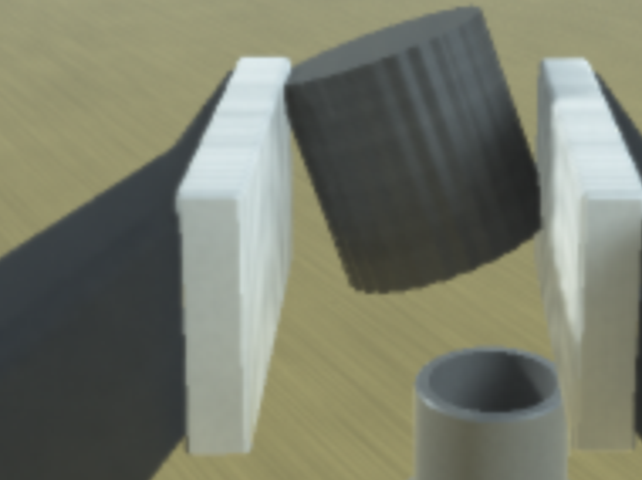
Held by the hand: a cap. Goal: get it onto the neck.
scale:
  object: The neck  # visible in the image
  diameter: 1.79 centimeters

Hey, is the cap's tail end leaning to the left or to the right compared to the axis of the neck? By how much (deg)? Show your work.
Bottom at [450, 245]
20 mm back along its center line: [389, 77]
If it were straight, that would be at [452, 70]
The difference has a component of 63.6 px to the left
At about 9.27 px/mm, that's 63.6 / 9.27 = 6.9 mm
Its tail end leans asin(6.9 / 20) = 20° that way, so its bottom points to the right
So: 20° left
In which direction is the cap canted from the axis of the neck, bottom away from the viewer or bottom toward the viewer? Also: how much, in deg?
5° toward
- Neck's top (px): [492, 380]
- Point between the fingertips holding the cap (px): [414, 159]
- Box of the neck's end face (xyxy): [414, 345, 570, 419]
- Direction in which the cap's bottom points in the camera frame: [0.33, 0.93, 0.14]
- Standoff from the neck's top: 16.9 mm
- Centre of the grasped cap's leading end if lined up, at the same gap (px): [495, 242]
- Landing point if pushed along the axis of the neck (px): [448, 384]
